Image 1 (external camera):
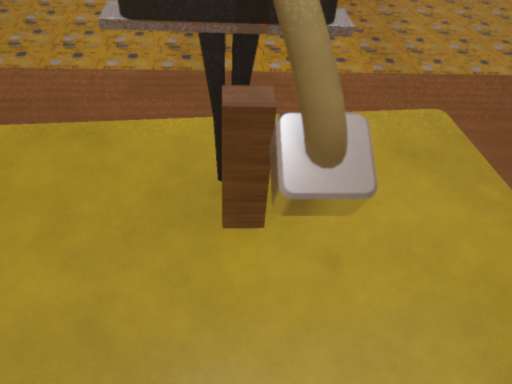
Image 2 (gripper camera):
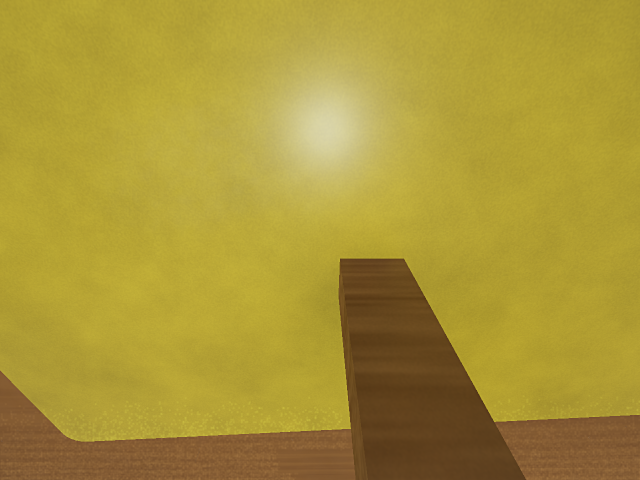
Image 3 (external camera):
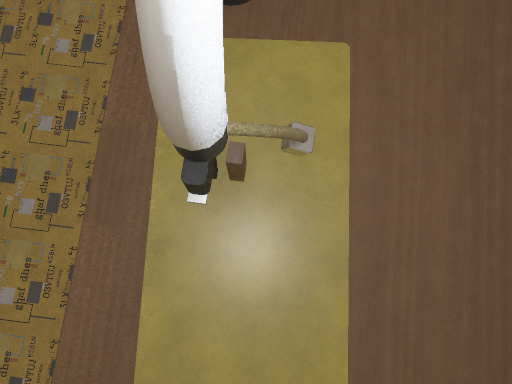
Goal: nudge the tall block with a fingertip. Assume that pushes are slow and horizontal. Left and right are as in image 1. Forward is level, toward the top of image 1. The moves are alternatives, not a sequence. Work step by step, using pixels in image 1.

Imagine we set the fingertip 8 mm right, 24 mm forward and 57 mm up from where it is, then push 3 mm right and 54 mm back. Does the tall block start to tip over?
Center of mass: (245, 164)
Path: (242, 85) to (245, 136)
The push is 63 mm up, and the edge of the base is 10 mm past the center of mass.
Tipping takes table friction over about 0.2, and most tables have more.
Answer: Yes.

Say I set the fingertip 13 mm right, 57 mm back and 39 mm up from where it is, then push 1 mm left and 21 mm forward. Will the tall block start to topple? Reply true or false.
Center of mass: (245, 164)
Path: (246, 195) to (244, 168)
The push is 45 mm up, and the edge of the base is 10 mm past the center of mass.
Tipping takes table friction over about 0.2, and most tables have more.
Answer: true
